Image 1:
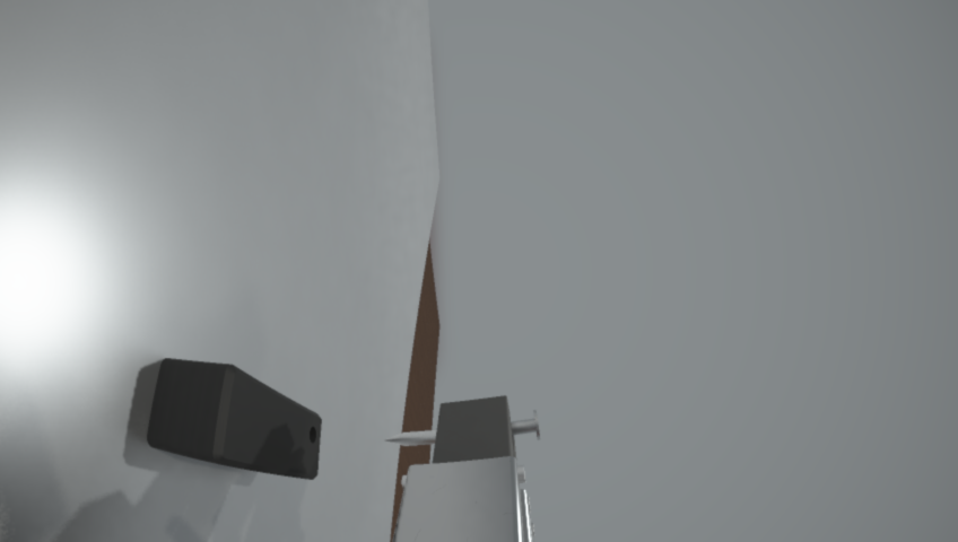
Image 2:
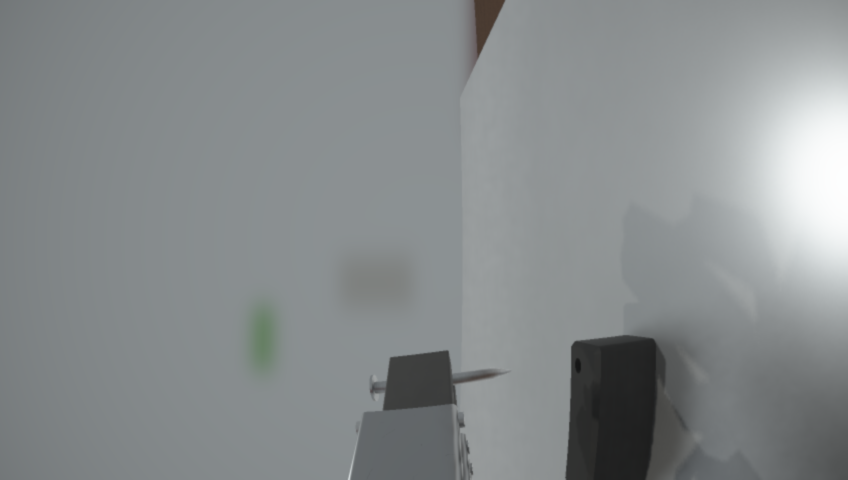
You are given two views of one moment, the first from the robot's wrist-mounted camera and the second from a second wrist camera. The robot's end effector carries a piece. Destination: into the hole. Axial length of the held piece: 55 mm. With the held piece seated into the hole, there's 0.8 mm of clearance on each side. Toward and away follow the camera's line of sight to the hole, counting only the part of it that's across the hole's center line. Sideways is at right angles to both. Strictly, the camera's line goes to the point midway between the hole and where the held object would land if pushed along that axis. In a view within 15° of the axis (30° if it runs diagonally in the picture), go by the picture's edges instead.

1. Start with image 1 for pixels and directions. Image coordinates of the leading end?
[385, 440]
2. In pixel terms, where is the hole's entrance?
[312, 434]
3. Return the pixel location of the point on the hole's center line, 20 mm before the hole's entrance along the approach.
[362, 438]
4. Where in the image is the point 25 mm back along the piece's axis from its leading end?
[452, 435]
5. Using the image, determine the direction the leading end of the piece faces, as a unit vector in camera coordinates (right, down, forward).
[-0.99, 0.16, 0.07]
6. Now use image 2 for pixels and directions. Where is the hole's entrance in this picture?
[577, 365]
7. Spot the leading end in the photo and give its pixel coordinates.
[511, 370]
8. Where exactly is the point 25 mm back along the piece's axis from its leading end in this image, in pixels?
[447, 380]
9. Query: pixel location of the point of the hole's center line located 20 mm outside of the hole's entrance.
[531, 370]
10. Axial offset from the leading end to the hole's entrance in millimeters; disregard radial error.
28 mm
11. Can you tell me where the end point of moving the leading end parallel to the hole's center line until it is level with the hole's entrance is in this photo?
[578, 363]
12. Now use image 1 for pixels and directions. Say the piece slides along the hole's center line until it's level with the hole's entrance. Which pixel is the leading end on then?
[313, 435]
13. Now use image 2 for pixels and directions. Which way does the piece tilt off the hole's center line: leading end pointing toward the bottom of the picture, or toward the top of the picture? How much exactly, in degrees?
6° up
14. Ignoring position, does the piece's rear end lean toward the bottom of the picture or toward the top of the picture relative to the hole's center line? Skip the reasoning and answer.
down
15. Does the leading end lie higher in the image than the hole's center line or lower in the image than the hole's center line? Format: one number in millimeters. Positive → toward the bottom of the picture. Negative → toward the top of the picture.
-1
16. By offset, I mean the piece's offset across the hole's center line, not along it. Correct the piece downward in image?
Yes
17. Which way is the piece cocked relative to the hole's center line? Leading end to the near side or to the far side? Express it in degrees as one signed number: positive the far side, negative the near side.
-6
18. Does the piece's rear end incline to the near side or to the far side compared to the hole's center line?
far side
